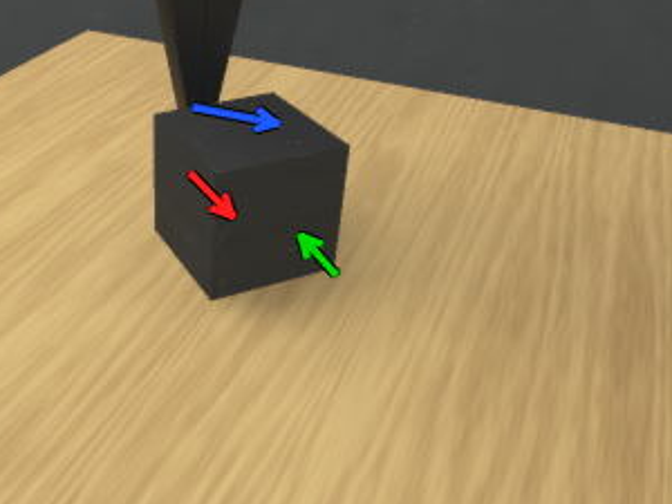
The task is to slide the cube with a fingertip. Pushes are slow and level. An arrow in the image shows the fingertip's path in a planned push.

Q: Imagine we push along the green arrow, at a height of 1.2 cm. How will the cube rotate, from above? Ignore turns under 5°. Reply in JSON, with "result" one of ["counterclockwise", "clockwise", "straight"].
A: {"result": "counterclockwise"}
